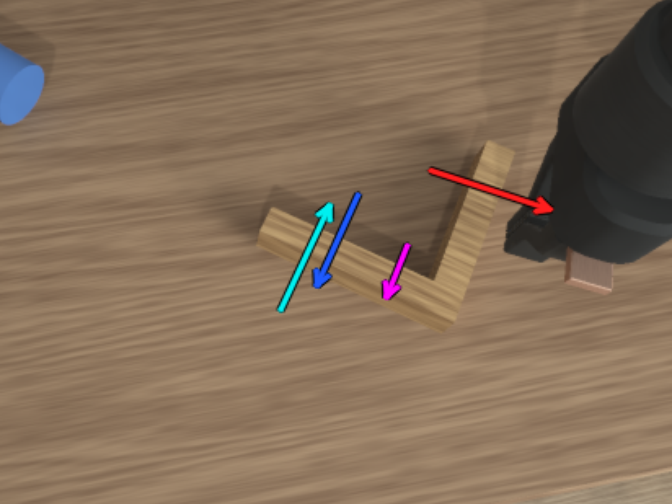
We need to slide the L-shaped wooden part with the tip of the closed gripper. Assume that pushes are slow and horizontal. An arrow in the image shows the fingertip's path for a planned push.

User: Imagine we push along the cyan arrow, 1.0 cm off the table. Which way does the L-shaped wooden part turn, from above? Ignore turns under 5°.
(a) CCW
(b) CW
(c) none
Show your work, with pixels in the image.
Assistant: The push goes from (280, 309) to (329, 205).
In the image, it goes mostly up.
The center of mass is at (409, 246).
The push's line passes left of the center of mass.
Pushing up, left of the center of mass, turns it clockwise.
Answer: b
